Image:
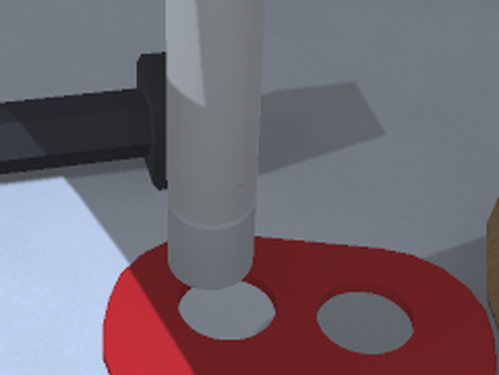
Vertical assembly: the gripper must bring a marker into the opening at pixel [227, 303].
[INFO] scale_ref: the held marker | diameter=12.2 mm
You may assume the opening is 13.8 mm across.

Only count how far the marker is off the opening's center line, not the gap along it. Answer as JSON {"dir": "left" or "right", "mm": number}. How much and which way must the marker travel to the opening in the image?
{"dir": "right", "mm": 2.8}
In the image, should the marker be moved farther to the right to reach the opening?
Yes
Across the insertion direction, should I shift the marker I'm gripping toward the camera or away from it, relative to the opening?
I should shift it toward the camera.
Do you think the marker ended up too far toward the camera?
No
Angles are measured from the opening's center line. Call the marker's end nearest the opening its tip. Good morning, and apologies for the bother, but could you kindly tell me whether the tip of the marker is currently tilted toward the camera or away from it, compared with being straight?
Away
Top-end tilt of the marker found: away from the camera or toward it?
The top end is tilted 6° toward the camera.
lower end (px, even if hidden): [210, 261]
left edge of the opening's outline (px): [178, 300]
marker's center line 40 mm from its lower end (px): [215, 45]
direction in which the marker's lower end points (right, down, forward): [-0.04, 0.80, 0.60]
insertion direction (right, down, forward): [-0.07, 0.86, 0.51]
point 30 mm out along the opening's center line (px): [240, 131]
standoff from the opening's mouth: 1.7 mm
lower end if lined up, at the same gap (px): [228, 294]
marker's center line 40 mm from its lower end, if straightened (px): [225, 26]
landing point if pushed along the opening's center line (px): [209, 270]
